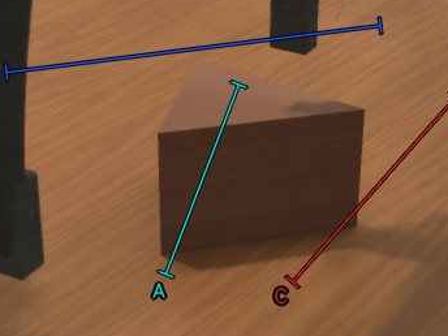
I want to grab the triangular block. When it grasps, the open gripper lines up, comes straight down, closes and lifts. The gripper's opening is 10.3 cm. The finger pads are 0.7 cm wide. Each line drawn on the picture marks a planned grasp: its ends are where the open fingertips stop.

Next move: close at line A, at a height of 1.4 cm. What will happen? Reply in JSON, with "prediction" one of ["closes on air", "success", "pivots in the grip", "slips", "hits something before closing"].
{"prediction": "success"}
